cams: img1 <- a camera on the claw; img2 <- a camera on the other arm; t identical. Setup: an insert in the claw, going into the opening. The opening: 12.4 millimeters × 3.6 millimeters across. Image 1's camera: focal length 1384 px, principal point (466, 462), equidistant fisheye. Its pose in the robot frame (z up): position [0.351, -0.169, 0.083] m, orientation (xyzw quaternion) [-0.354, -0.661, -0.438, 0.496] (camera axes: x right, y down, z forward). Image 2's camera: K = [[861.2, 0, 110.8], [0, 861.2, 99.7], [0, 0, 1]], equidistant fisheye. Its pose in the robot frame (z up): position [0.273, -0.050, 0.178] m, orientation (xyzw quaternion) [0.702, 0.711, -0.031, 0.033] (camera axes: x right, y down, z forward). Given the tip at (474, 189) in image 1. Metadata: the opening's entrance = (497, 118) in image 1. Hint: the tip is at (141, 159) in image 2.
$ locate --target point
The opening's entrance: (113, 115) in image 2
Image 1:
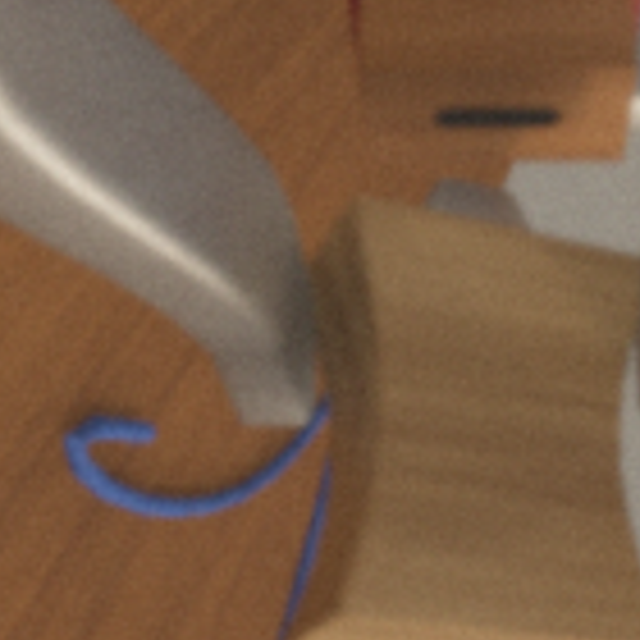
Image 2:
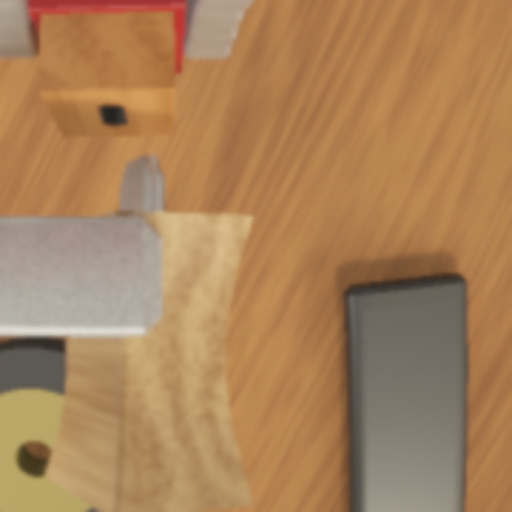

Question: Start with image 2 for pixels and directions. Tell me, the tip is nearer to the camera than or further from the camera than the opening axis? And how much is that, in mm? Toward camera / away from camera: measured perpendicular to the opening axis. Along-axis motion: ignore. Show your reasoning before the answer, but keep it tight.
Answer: Image 2: tip at (141, 159), opening at (113, 115)
Image 1: tip at (474, 189), opening at (497, 118)
Let g be the gap along the axis, d the offset away from image 2's camera, and s the offset to the right in image 2
s ≈ 3.8 mm
In image 2 it looks 6.1 mm out along the axis: 0.97 g + 0.25 d = 6.1
In image 1 it looks -2.4 mm across the axis (right is positive): -1.0 d - 0.06 s = -2.4
Solving: g = 5.7 mm, d = 2.2 mm
Final answer: 2.2 mm further

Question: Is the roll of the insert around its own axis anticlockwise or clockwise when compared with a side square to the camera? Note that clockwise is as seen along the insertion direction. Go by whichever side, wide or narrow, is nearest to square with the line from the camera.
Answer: clockwise

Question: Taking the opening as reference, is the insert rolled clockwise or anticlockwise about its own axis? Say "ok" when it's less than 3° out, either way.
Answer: clockwise

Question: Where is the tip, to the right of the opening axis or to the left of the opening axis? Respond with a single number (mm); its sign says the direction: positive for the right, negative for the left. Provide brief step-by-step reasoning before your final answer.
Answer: Tip at (141, 159), opening at (113, 115)
Gap along the axis ≈ 5.7 mm
Pushed straight in, it lands at (140, 119)
Its miss has a component of 27.5 px to the right
Scale that way ≈ 7.3 px/mm
Offset = 27.5 / 7.3 = 3.8 mm
Final answer: 3.8

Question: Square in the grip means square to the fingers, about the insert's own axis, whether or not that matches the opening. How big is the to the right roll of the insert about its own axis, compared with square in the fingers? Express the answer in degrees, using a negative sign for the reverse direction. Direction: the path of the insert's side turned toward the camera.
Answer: 23
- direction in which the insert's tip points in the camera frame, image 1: [0.01, -0.94, 0.33]
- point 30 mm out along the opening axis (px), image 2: (114, 338)
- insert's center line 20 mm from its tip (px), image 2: (141, 306)
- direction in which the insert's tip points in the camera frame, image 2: [0.00, -0.97, 0.25]
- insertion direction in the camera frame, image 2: [0.00, -0.96, 0.26]
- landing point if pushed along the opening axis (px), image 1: (474, 138)
